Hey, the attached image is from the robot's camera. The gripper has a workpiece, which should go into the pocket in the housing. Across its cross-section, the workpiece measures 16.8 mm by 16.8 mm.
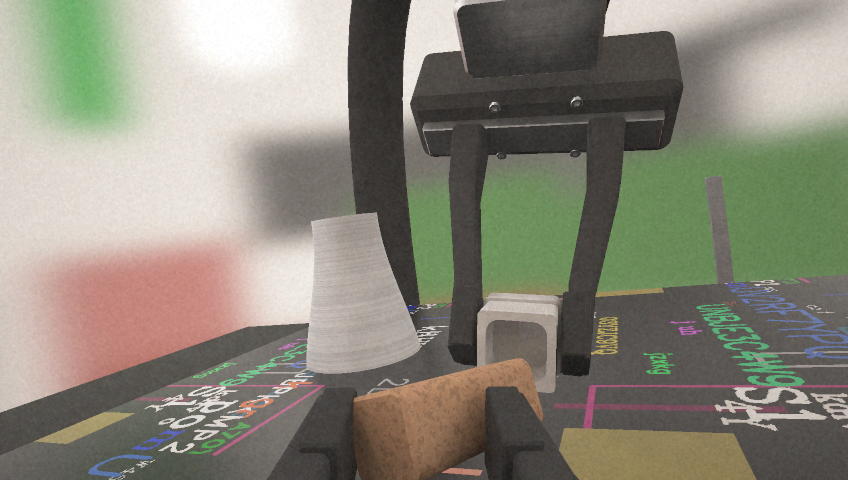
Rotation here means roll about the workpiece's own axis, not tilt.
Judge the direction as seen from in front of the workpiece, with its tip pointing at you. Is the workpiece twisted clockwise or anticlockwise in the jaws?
clockwise
